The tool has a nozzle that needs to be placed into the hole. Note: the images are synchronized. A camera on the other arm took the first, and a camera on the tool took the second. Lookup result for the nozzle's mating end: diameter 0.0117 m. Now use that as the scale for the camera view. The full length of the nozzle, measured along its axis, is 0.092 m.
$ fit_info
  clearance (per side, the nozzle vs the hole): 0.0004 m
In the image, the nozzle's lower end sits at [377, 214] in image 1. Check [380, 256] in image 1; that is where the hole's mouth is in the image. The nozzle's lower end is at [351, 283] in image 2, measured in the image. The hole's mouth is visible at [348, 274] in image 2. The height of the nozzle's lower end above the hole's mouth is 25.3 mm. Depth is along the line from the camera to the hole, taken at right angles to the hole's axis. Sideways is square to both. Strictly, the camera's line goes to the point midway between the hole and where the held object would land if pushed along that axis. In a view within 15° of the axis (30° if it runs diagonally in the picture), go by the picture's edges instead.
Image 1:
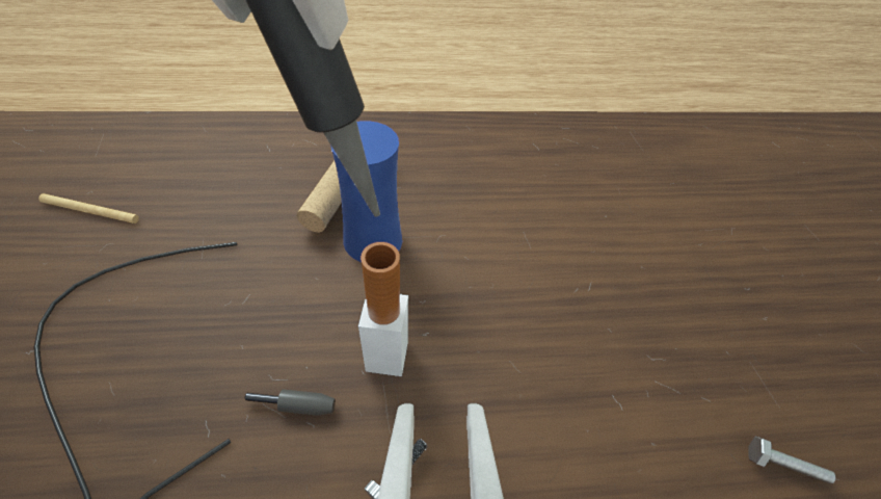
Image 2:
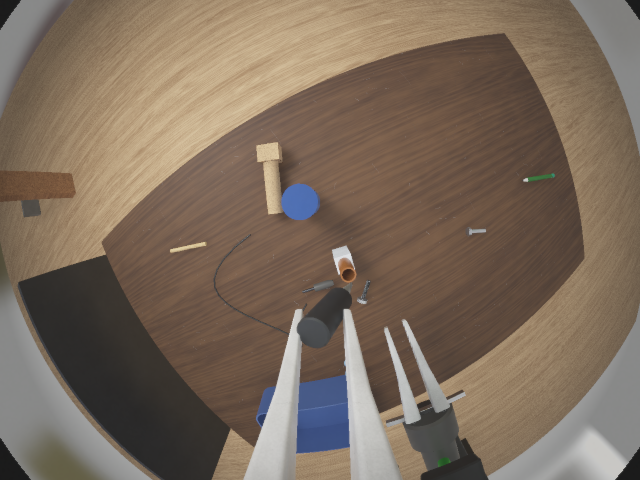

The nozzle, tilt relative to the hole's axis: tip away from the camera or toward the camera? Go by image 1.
Toward

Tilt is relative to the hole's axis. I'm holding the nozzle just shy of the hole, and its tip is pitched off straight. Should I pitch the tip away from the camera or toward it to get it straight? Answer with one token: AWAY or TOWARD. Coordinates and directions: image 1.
AWAY

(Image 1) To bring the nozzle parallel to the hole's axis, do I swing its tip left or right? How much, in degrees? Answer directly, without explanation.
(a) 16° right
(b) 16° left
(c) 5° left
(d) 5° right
b

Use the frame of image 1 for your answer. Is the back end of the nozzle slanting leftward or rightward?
It slants leftward.

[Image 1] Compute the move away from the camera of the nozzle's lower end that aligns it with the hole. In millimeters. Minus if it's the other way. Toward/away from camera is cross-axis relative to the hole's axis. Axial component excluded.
0.1
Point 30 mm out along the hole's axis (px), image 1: [376, 205]
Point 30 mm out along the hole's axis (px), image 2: [352, 285]
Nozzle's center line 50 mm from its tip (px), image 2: [335, 305]
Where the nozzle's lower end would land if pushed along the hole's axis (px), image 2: [348, 275]
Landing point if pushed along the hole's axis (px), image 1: [380, 257]
